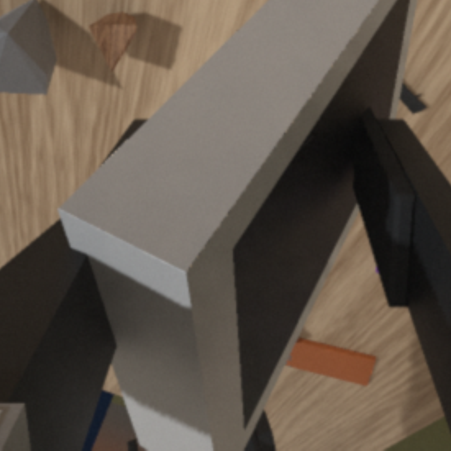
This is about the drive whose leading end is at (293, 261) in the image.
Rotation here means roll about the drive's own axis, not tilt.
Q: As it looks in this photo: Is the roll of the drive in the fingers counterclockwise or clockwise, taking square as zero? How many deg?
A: 28° clockwise

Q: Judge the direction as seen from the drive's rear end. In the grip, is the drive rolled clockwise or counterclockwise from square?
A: Clockwise

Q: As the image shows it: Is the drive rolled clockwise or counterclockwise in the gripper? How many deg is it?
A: 28° clockwise

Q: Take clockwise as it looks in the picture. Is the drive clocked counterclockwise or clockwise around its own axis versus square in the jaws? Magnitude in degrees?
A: 28° clockwise

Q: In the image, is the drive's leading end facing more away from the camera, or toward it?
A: Away
